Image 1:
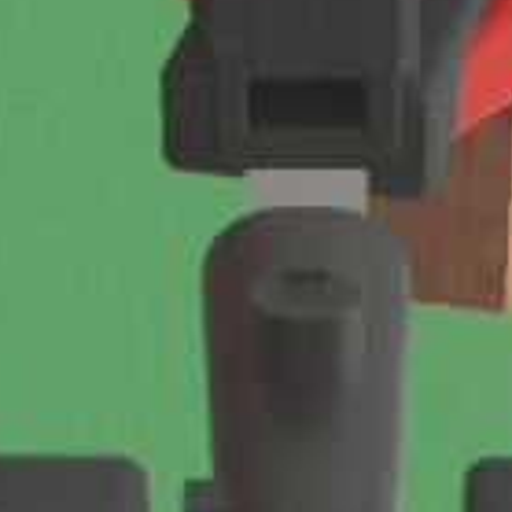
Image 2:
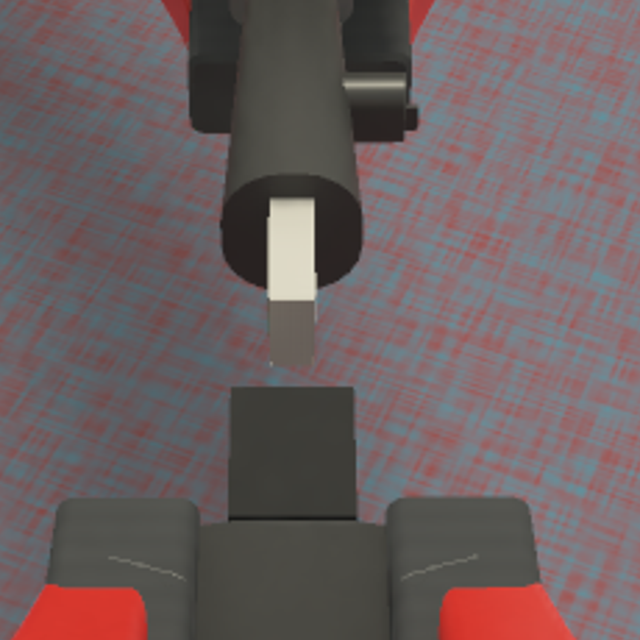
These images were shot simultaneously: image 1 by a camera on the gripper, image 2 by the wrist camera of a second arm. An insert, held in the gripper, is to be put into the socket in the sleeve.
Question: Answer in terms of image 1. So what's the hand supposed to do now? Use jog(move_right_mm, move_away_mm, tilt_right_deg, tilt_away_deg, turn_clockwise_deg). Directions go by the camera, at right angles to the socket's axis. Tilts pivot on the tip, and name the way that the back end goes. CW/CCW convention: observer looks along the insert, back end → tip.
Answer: jog(0.0, 0.0, 0, 0, 0)
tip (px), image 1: (305, 191)
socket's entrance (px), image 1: (306, 106)
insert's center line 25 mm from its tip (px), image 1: (305, 466)
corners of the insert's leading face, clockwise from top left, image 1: (246, 167), (365, 167), (365, 214), (246, 214)
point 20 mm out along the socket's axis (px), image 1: (305, 299)
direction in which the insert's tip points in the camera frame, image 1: [0.01, -0.59, 0.80]
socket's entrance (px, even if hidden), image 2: (292, 442)
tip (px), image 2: (292, 333)
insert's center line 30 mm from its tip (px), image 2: (291, 40)
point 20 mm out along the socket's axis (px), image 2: (291, 220)
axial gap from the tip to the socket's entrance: 9.3 mm
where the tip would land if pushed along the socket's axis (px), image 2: (292, 442)
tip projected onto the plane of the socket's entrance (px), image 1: (306, 106)
